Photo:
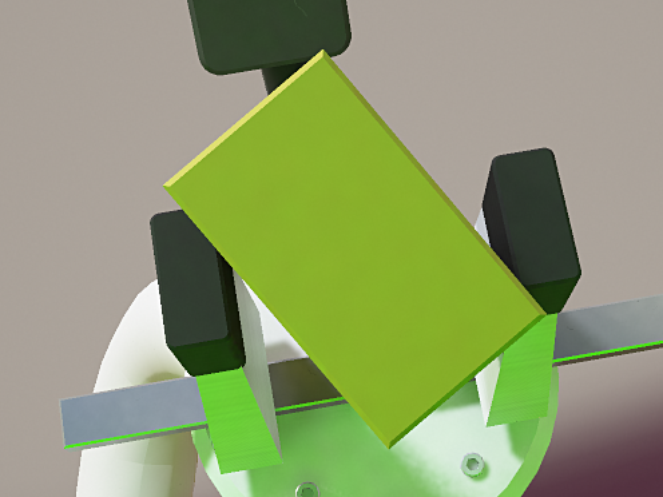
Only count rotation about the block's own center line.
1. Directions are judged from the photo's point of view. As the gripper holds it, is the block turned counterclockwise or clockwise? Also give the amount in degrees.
31° counterclockwise
